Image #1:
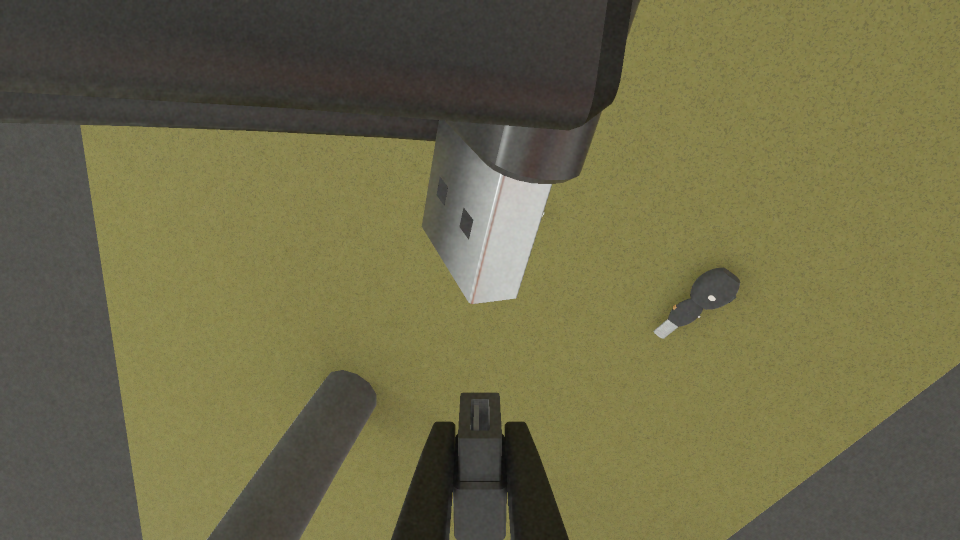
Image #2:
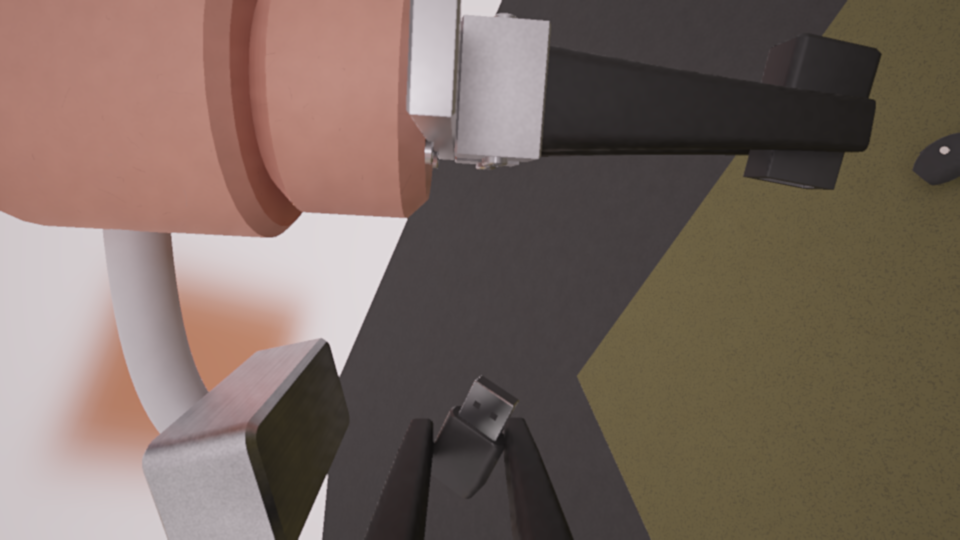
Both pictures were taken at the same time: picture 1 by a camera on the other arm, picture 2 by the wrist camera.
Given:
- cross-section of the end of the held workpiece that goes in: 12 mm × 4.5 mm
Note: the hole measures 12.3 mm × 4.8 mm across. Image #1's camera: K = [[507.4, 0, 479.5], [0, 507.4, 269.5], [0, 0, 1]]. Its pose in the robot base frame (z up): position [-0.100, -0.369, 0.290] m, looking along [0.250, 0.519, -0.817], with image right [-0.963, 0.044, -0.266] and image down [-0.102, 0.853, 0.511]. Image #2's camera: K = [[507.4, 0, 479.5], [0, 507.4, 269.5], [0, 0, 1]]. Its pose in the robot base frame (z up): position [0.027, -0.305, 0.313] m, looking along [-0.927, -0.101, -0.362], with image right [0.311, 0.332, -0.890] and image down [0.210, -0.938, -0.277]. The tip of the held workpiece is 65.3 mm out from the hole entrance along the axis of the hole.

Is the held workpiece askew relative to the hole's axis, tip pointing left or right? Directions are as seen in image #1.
left
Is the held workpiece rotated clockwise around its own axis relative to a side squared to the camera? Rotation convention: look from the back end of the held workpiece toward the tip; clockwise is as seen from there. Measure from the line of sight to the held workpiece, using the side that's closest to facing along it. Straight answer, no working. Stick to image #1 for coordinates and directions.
no
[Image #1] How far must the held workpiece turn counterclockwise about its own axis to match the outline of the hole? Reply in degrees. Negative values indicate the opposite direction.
-26
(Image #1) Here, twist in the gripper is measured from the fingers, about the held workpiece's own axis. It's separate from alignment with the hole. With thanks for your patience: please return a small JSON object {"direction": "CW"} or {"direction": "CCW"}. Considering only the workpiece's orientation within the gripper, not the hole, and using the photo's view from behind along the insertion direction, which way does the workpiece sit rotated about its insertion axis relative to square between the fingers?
{"direction": "CCW"}
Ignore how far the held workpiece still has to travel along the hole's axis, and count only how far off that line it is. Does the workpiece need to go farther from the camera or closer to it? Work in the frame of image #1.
Farther from the camera, by 61.9 mm.
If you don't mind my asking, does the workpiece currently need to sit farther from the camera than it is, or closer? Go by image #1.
farther
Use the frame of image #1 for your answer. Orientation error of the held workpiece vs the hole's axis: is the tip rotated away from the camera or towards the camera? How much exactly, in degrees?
away, 13 degrees
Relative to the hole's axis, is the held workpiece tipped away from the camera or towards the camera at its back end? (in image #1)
towards
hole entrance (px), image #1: (479, 414)
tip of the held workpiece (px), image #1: (465, 261)
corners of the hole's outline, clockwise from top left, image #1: (470, 399), (489, 399), (489, 430), (470, 430)
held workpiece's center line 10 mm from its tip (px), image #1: (489, 158)
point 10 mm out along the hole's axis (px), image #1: (479, 380)
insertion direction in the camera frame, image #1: [0.00, 0.93, 0.38]
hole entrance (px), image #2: (787, 183)
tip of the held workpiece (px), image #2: (497, 390)
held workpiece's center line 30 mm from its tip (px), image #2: (454, 473)
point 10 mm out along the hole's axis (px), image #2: (776, 222)
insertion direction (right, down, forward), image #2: [0.18, -0.97, -0.16]
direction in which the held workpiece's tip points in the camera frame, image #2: [0.39, -0.86, -0.34]
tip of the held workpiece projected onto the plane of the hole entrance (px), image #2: (548, 135)
